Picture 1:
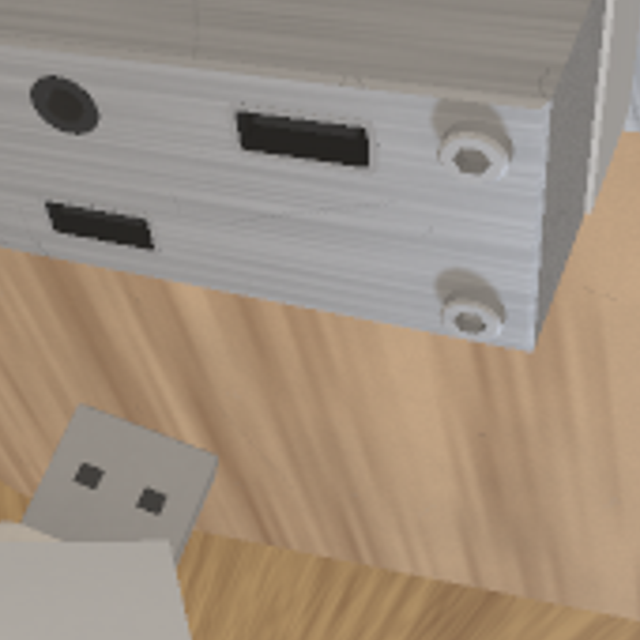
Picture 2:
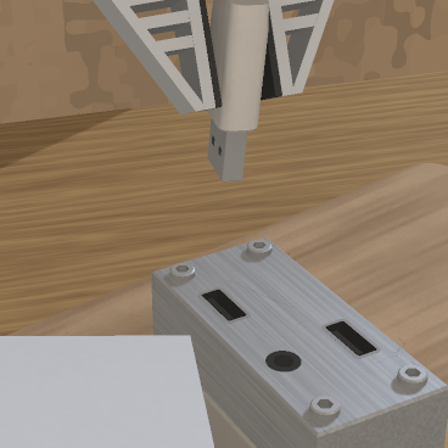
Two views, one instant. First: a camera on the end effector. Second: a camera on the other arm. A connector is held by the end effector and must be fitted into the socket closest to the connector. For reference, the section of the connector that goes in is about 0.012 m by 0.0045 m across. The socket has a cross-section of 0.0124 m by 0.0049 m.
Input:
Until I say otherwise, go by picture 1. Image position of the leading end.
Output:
(147, 439)

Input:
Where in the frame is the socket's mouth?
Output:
(301, 138)

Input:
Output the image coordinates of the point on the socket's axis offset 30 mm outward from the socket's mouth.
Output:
(172, 393)

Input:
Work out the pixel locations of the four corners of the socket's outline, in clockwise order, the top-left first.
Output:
(234, 109), (367, 127), (370, 168), (241, 149)

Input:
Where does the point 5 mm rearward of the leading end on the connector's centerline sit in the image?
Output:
(123, 492)

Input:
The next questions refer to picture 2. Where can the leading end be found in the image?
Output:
(224, 169)

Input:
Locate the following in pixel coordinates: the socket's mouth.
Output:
(223, 304)

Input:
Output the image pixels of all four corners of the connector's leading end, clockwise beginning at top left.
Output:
(206, 158), (226, 157), (242, 181), (221, 182)

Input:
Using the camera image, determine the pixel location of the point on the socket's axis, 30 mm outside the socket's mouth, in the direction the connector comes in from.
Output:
(224, 189)

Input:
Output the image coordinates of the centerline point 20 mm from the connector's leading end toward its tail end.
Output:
(233, 81)

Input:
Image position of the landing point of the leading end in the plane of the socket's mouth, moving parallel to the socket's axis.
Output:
(223, 305)

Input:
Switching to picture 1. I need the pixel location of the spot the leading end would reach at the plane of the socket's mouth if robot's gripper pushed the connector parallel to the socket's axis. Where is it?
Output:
(300, 138)

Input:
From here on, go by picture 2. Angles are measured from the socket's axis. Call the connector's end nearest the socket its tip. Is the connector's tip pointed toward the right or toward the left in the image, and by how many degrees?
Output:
Toward the left, 4.9°

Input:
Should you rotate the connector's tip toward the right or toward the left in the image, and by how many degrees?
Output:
Toward the right, 4.9°

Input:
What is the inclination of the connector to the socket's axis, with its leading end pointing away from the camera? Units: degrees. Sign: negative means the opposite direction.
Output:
-2.7

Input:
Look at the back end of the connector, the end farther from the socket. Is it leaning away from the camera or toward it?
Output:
Away

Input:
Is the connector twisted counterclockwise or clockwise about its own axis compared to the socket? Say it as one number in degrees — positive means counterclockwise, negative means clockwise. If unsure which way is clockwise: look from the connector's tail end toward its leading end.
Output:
-15.1

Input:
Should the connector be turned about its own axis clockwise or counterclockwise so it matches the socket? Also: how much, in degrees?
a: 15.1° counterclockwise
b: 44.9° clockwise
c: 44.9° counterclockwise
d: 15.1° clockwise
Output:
a
